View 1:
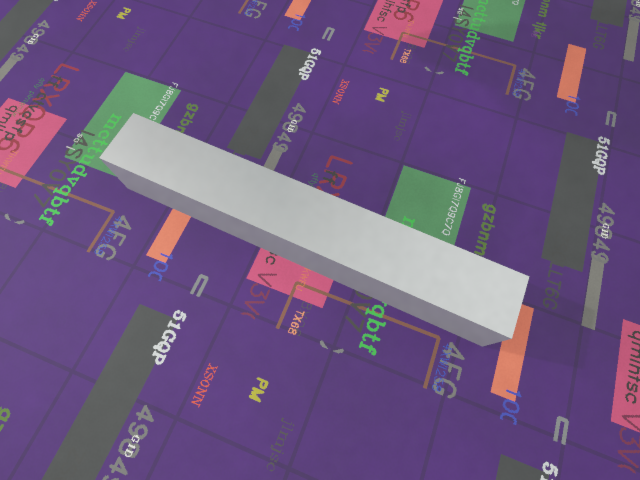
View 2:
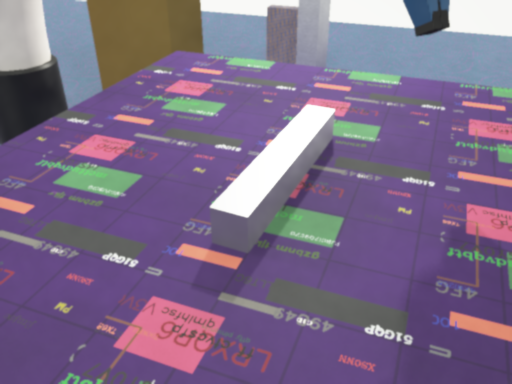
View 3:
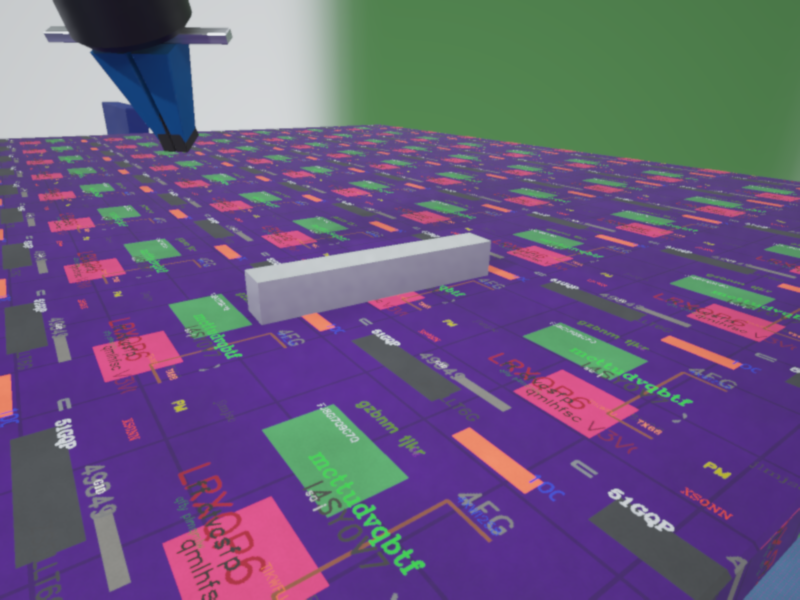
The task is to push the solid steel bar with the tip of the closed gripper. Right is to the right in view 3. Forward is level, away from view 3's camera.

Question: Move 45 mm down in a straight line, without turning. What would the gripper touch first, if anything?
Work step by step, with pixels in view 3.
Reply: Path of the gripper's tip: (181, 143) to (191, 210)
Height above the table: 98 mm to 53 mm
Nothing is in the way.
Answer: Nothing
